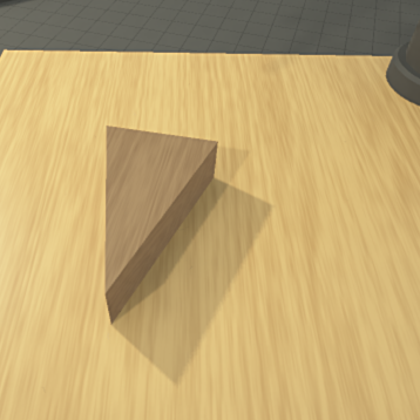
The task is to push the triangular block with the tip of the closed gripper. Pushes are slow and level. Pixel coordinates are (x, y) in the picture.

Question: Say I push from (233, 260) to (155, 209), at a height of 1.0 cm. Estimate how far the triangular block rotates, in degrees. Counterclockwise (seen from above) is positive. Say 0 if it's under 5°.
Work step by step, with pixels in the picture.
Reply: In the picture, it goes mostly left.
The center of mass is at (147, 195). Projected to the push's height, it's at (147, 202).
The push's line passes through the center of mass.
Pushing left, through the center of mass, slides it with almost no turn.
Answer: 0
